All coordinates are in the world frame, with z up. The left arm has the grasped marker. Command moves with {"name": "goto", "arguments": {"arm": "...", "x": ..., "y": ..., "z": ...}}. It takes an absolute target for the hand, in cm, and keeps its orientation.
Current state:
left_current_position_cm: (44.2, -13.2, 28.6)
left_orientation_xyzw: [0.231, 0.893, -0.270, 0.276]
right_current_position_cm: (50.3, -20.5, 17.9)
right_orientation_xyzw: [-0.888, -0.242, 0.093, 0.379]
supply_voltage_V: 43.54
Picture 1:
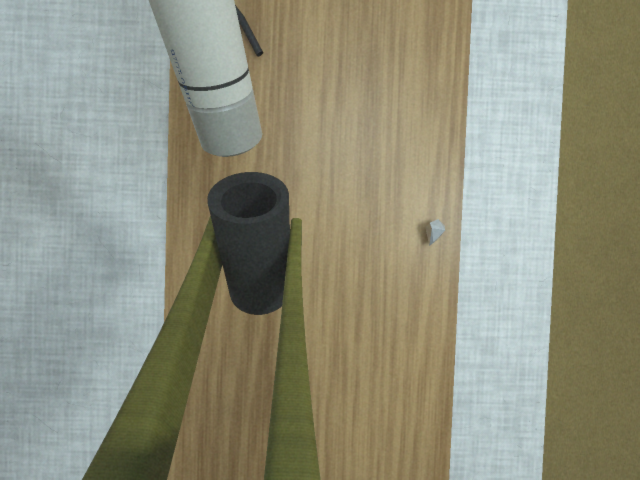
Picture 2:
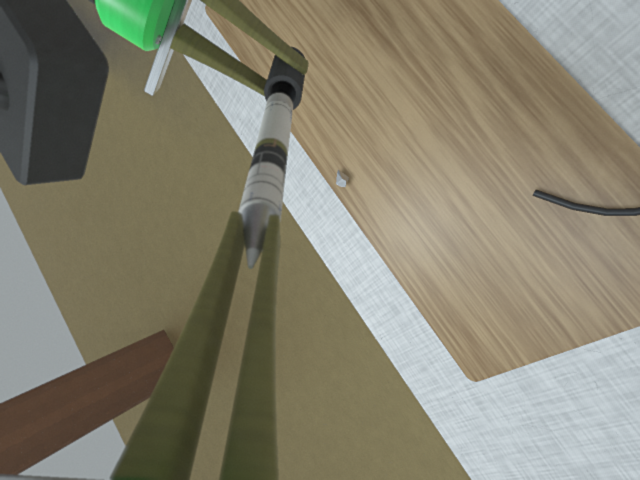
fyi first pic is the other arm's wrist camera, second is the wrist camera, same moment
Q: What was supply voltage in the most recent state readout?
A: 43.54 V
